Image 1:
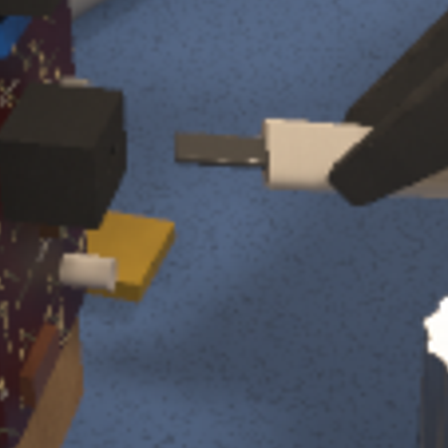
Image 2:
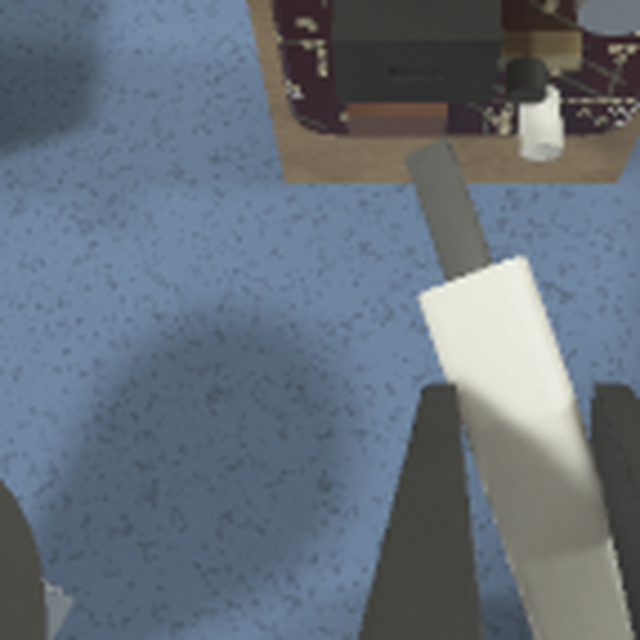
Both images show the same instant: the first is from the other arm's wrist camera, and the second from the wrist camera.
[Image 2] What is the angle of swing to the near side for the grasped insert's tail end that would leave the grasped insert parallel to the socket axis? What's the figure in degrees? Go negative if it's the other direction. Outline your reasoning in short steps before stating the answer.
If it were straight, the grasped insert would be seen about 66° from end-on
It's seen about 77° from end-on
Its tail end leans 77 - 66 = 11° to the far side, so its tip points to the near side
Answer: +11

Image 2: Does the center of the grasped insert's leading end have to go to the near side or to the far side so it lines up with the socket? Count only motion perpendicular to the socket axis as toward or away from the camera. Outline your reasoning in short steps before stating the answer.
Image 2: tip at [426, 147], socket at [416, 73]
Image 1: tip at [175, 147], socket at [111, 159]
Let g be the gap along the axis, d the offset away from image 2's camera, and s the offset to the right in image 2
s ≈ 0.8 mm
In image 2 it looks 5.9 mm out along the axis: 0.89 g + 0.46 d = 5.9
In image 1 it looks -2.0 mm across the axis (down is positive): 0.82 d - 0.57 s = -2.0
Solving: g = 7.6 mm, d = -1.9 mm
Answer: Far side

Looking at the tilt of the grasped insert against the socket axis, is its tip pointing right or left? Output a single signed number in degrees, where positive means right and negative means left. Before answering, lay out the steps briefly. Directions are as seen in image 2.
Tip at [426, 147]
30 mm back along its center line: [561, 535]
If it were straight, that would be at [432, 557]
The difference has a component of 133.7 px right
At about 14.44 px/mm, that's 133.7 / 14.44 = 9.3 mm
Its tail end leans asin(9.3 / 30) = 18° that way, so its tip points left
Answer: -18
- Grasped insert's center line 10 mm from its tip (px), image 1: [259, 153]
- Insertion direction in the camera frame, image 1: [-0.98, -0.09, 0.19]
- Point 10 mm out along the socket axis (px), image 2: [417, 185]
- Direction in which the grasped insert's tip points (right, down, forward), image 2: [-0.31, -0.90, 0.29]
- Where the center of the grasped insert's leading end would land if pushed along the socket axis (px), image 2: [425, 62]
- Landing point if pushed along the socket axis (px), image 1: [112, 141]
